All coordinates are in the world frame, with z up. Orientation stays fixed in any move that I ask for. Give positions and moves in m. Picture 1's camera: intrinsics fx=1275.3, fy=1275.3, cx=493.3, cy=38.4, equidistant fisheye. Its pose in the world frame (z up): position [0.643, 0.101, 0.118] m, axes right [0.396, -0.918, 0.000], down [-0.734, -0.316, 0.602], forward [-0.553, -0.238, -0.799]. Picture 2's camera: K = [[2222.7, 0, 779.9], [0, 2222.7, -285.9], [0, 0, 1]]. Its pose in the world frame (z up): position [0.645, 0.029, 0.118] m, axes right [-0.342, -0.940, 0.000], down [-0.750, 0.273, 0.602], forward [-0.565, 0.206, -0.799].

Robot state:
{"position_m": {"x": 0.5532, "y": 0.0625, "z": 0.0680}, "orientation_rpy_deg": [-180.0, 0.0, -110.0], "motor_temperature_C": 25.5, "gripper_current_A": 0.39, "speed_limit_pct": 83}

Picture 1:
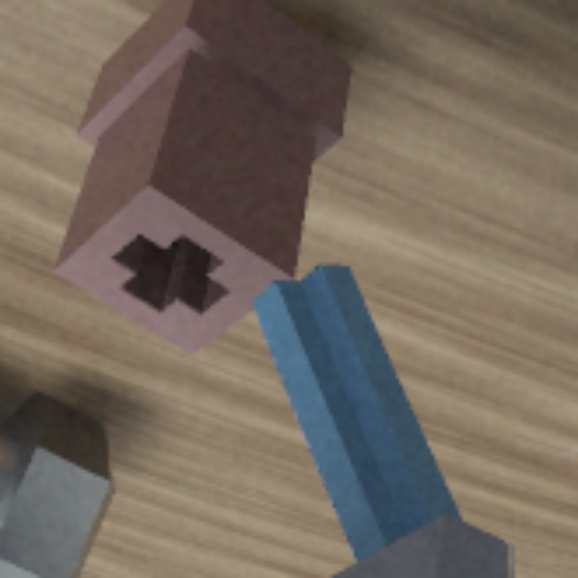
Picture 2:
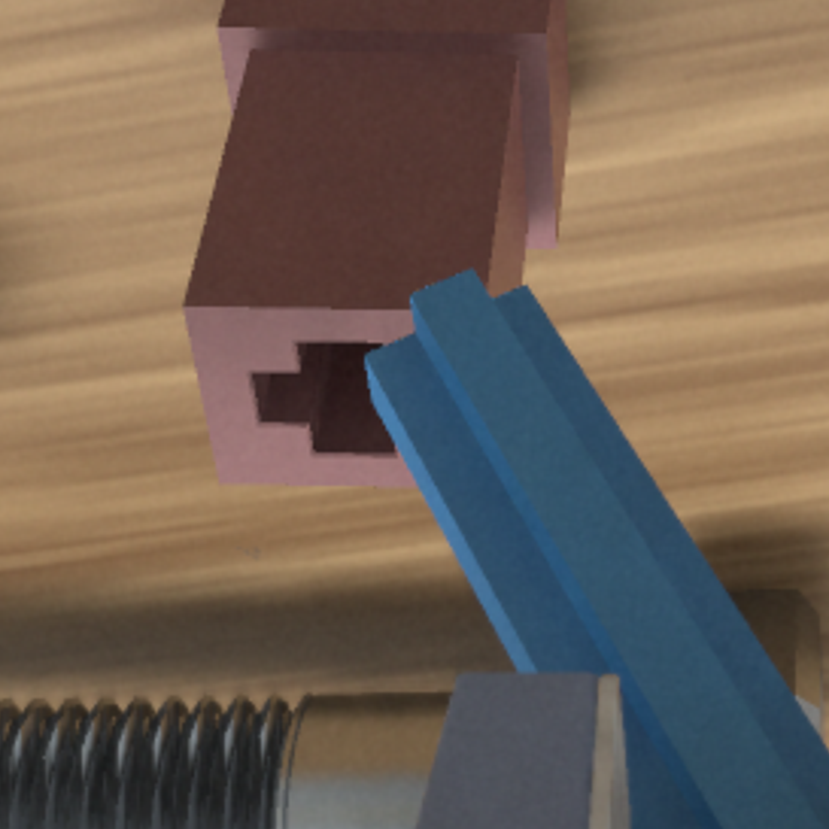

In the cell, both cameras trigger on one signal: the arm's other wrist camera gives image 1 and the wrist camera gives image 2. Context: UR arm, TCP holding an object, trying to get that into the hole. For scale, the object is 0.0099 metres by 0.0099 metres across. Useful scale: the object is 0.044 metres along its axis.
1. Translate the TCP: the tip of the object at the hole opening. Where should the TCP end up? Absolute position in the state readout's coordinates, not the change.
{"x": 0.5443, "y": 0.0741, "z": 0.0634}
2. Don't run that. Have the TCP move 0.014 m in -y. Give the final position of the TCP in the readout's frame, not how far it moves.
{"x": 0.5532, "y": 0.0485, "z": 0.0680}
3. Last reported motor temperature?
25.5 C
